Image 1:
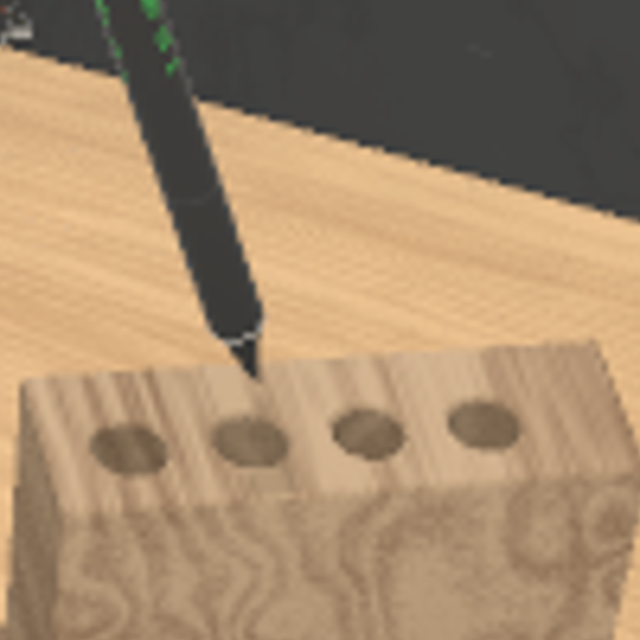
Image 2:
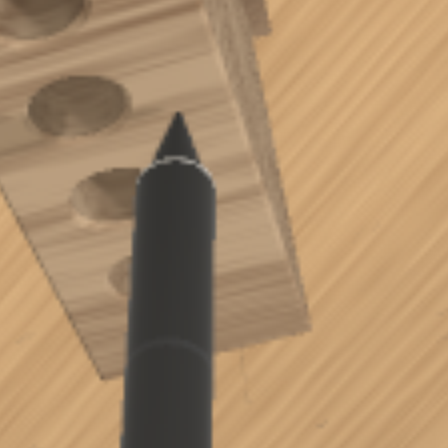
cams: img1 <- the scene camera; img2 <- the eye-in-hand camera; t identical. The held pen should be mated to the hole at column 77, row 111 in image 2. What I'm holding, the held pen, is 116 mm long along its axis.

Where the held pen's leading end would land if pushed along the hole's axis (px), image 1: [256, 389]
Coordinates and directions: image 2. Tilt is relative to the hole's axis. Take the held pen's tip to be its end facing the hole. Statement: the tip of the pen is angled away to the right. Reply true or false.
true
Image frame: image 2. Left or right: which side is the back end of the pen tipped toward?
Left
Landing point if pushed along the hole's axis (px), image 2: [176, 104]
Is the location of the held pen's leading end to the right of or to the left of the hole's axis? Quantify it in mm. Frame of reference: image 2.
Right, 9 mm
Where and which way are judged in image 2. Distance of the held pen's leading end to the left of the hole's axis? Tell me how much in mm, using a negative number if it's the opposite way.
-9
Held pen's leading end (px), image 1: [257, 381]
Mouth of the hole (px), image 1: [251, 439]
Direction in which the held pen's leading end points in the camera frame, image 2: [0.04, -0.70, 0.72]
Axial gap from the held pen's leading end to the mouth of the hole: 1 mm
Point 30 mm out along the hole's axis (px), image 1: [274, 245]
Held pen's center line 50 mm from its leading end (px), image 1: [161, 97]
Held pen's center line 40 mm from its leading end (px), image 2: [167, 405]
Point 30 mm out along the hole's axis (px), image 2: [119, 389]
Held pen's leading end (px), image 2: [178, 115]
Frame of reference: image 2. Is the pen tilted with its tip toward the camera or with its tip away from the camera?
It's tilted 19° with its tip away from the camera.
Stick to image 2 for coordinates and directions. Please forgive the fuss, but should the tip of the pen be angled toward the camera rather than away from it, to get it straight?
Yes
